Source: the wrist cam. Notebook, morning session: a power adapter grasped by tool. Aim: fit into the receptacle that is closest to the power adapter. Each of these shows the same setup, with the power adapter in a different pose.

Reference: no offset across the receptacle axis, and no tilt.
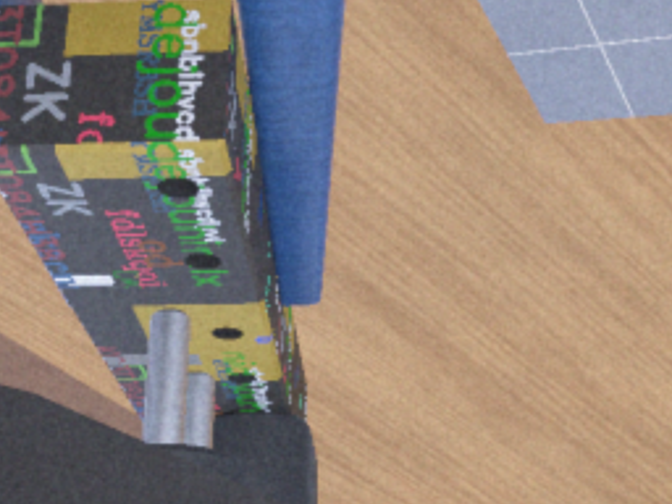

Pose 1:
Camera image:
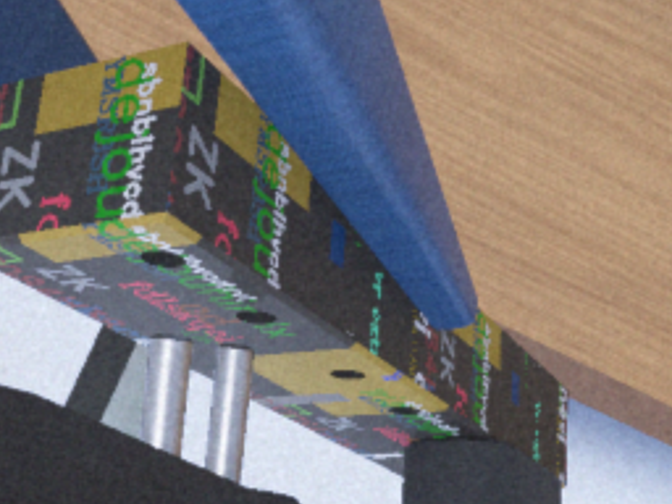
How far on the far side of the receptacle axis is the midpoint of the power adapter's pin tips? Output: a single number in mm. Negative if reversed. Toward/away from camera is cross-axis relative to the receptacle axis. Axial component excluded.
0.0
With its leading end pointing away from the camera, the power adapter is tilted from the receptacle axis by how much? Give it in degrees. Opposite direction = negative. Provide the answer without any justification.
-16
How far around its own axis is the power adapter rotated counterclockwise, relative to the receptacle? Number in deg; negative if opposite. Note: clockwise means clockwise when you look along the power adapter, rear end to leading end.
-13
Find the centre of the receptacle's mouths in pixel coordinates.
(212, 290)
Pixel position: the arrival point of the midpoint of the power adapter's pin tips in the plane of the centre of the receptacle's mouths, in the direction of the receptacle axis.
(212, 290)
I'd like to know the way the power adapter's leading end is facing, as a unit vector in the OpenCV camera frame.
[0.11, -0.99, 0.03]
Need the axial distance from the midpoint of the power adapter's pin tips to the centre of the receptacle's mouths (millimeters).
5.8 mm

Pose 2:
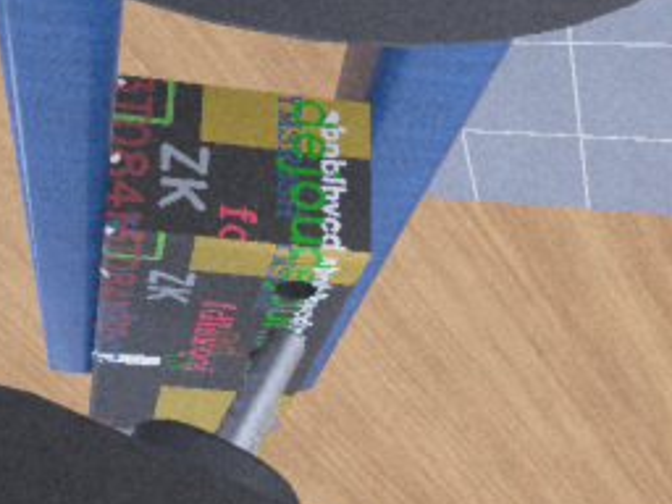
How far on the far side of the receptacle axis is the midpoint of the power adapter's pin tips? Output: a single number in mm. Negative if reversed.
1.9
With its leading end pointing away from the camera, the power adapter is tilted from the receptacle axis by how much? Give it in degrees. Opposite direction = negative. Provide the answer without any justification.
5
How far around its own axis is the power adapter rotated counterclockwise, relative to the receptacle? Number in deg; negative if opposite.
2
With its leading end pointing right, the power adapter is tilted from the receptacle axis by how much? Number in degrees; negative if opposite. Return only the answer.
24
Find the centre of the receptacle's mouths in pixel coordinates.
(280, 324)
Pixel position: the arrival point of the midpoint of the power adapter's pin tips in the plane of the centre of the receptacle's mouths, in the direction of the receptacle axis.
(277, 331)
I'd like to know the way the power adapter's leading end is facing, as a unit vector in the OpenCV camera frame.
[0.42, -0.79, 0.44]
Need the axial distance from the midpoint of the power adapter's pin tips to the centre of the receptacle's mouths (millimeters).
4.9 mm

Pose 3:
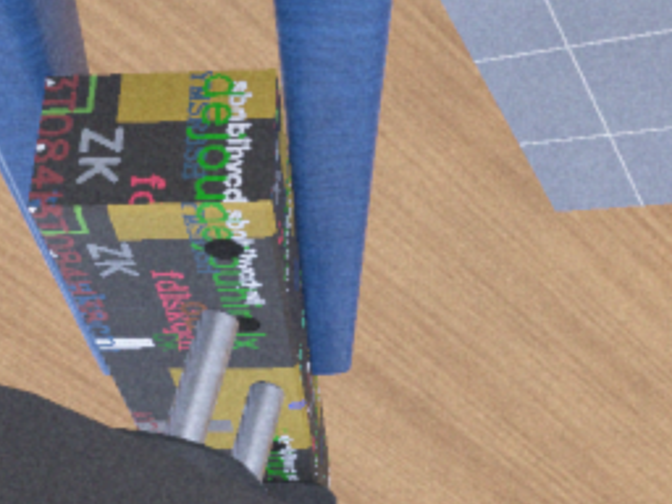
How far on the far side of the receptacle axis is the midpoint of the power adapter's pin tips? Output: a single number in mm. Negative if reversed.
-5.8
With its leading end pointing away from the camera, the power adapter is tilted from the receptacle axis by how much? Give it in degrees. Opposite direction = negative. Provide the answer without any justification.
-4
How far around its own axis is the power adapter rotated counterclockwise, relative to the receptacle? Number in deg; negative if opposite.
11
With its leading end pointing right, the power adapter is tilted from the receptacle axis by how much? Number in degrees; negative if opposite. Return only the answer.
12
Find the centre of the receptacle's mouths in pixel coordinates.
(233, 288)
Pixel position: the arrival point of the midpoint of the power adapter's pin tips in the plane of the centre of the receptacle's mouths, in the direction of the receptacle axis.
(249, 266)
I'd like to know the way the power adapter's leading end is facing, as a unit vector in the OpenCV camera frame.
[0.24, -0.89, 0.39]
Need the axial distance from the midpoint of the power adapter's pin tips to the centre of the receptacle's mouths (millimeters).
11.6 mm

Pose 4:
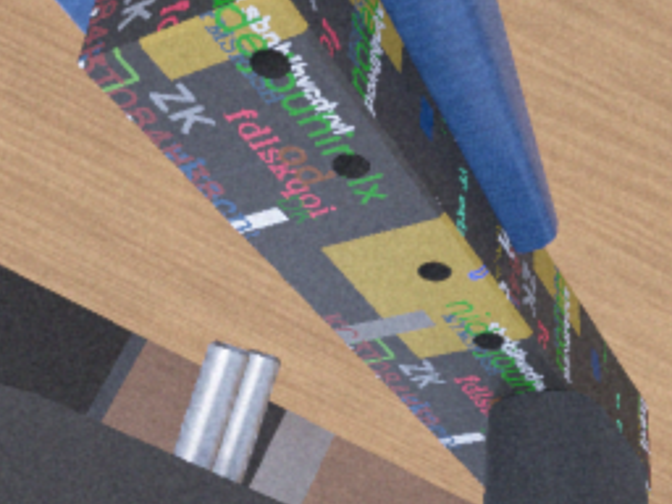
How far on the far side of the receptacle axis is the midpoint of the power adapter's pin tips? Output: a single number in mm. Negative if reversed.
5.0
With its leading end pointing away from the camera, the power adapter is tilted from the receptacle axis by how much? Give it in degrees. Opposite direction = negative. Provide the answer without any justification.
-31
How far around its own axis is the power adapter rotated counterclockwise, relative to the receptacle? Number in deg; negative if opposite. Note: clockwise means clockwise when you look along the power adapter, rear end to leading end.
-29
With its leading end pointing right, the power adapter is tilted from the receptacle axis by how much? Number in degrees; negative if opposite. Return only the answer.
10
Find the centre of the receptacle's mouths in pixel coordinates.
(312, 117)
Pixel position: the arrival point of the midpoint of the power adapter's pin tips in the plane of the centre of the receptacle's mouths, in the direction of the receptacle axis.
(282, 140)
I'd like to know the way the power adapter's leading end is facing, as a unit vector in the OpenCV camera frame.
[0.31, -0.95, 0.01]
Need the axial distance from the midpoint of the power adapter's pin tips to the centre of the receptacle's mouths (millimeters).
29.6 mm

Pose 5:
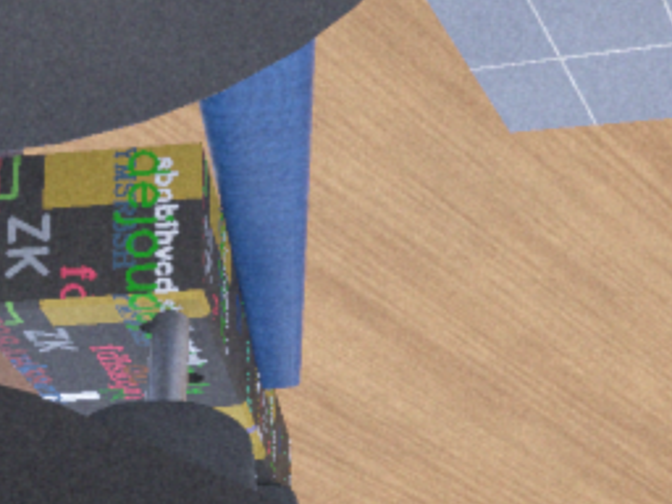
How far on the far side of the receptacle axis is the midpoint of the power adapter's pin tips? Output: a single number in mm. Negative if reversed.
-4.8
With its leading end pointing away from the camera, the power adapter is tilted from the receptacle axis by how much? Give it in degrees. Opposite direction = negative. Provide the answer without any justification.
17
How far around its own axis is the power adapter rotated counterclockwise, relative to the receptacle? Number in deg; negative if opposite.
-4
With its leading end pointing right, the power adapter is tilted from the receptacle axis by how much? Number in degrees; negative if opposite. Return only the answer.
3
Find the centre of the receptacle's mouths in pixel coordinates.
(173, 354)
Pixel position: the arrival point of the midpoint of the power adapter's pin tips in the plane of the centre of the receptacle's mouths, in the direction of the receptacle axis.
(178, 341)
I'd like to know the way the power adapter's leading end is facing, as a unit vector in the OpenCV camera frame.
[-0.01, -0.79, 0.62]
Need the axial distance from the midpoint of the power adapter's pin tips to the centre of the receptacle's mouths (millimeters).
3.5 mm
